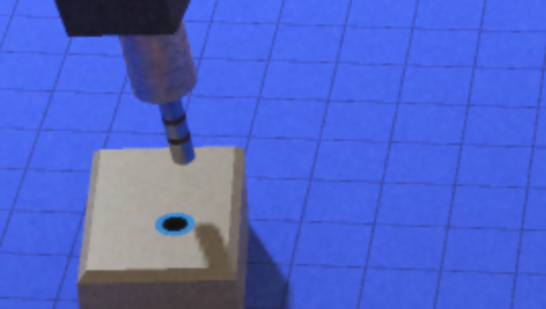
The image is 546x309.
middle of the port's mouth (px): x=174, y=224
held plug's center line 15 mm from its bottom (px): x=163, y=78
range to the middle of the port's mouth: 53.5 cm
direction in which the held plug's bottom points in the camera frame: [0.18, 0.82, 0.55]
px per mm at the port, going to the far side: 3.9
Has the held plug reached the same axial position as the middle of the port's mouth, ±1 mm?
no
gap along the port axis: 6 mm
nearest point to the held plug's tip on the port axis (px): x=172, y=188
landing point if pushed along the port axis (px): x=187, y=195
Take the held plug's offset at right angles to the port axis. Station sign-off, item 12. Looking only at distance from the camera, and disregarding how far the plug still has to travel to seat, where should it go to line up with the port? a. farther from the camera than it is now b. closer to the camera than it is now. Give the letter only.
b
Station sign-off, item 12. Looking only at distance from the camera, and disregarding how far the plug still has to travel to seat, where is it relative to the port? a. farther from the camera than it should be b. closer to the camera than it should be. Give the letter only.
a
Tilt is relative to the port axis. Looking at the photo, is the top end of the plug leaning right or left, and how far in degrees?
Left, 8°
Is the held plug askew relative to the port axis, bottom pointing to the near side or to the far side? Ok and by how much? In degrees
2° to the far side
